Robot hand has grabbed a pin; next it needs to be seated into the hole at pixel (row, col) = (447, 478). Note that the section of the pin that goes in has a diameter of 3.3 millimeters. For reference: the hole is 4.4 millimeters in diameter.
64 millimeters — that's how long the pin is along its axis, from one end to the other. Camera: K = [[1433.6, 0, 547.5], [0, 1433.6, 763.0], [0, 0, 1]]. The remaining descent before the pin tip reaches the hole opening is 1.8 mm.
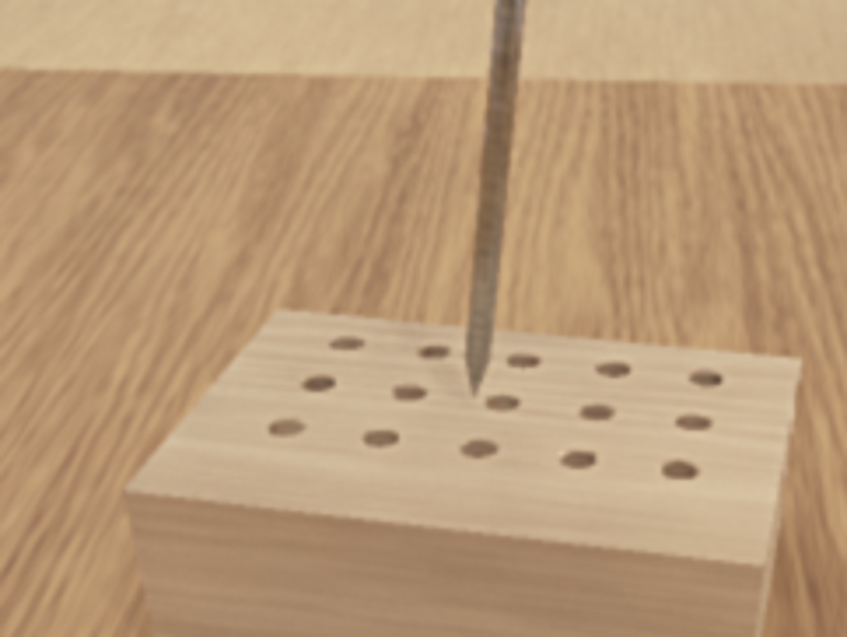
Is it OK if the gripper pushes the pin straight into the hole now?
No. Swing the pin's upper end 7 deg to the left, pivoting on its tip. Shift the pin 1.0 cm nearer to the camera. Then guide it straight in.
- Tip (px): (474, 395)
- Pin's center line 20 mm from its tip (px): (489, 234)
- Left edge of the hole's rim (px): (460, 448)
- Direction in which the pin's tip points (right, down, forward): [-0.12, 0.76, 0.64]
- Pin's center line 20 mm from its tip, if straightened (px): (468, 234)
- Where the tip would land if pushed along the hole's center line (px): (474, 409)
